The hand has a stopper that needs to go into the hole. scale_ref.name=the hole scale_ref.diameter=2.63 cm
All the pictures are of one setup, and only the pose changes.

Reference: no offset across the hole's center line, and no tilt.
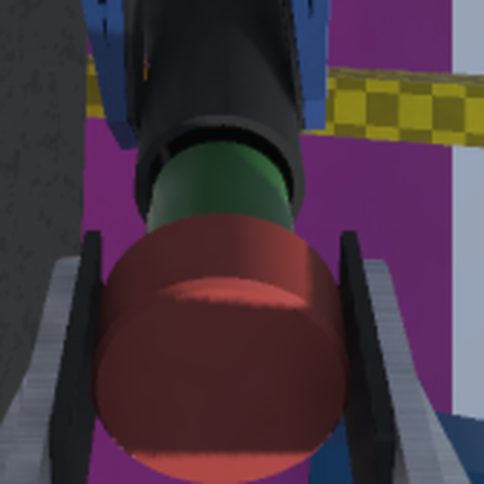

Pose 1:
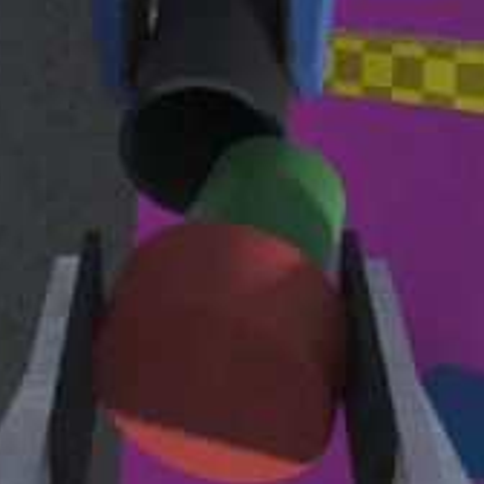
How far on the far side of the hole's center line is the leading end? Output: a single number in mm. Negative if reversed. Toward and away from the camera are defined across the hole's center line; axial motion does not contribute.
0.8
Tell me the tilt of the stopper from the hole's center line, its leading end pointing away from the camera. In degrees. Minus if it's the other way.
-5
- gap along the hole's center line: 7.5 mm

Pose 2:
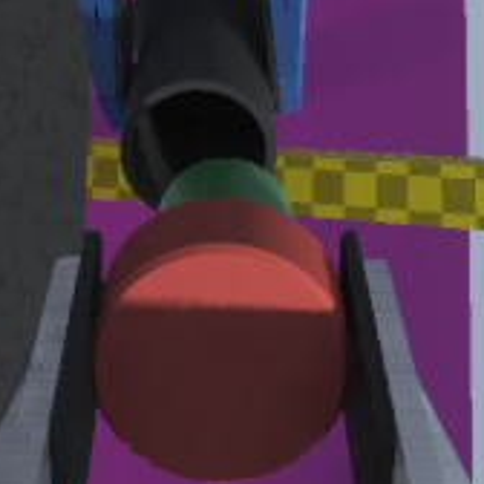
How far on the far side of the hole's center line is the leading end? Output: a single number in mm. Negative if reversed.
2.3
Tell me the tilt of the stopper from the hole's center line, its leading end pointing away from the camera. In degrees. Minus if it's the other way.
5
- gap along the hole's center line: 19.4 mm

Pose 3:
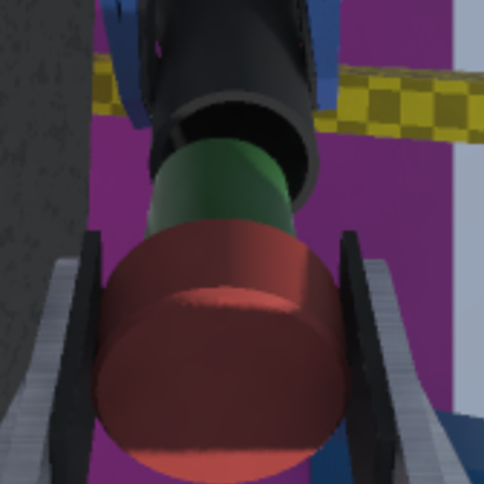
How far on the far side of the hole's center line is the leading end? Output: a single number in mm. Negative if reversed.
2.2
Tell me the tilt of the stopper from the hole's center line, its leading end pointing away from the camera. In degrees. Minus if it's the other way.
-3
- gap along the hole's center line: 5.2 mm

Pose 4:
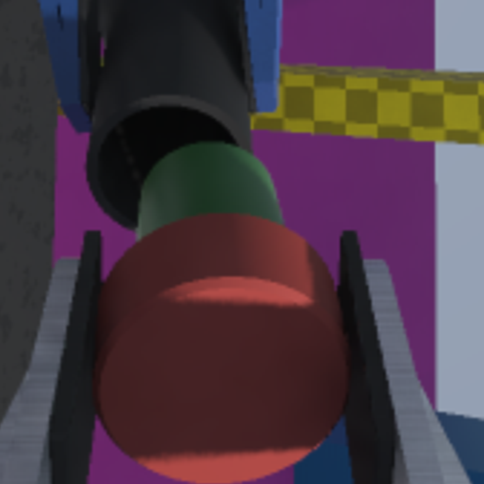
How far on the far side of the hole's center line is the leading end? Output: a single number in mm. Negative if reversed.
1.0
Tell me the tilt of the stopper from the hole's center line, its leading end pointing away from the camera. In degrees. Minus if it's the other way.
0
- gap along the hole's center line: 7.8 mm

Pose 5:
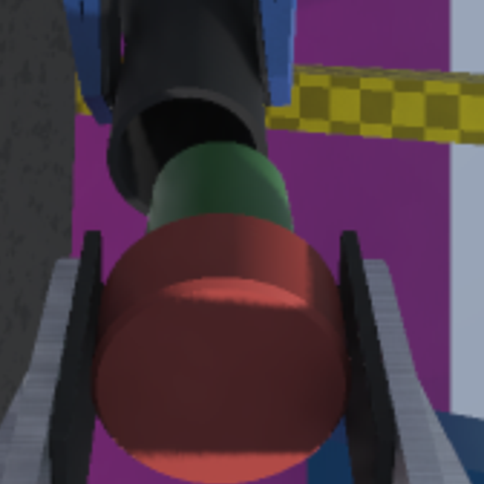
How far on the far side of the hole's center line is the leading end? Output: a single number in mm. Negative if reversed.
-2.1
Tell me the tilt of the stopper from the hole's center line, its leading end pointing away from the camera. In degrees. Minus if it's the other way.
0
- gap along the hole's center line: 15.4 mm

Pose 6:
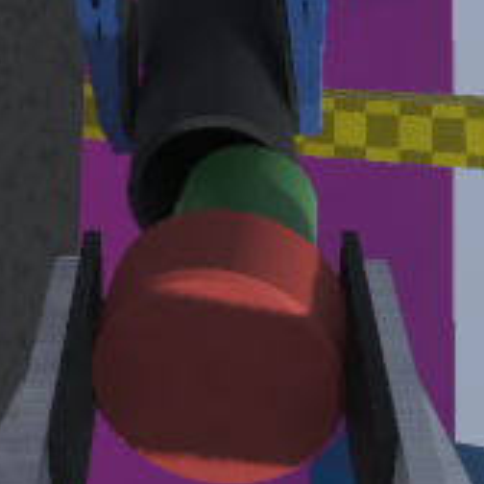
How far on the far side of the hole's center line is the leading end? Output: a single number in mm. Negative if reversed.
1.4
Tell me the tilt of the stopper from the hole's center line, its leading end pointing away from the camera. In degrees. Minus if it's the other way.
1
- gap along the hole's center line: 1.9 mm

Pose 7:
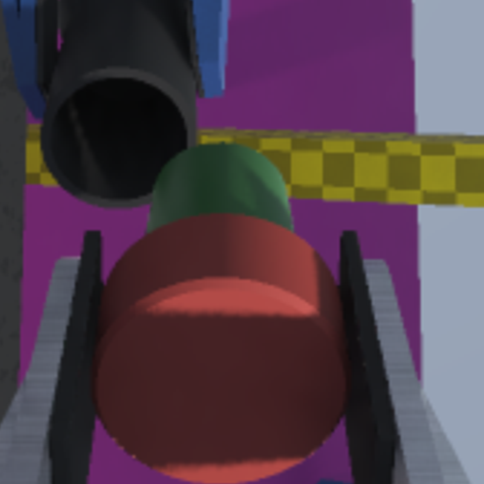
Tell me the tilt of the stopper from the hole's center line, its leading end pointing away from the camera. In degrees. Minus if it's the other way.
-4
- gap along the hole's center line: 21.6 mm
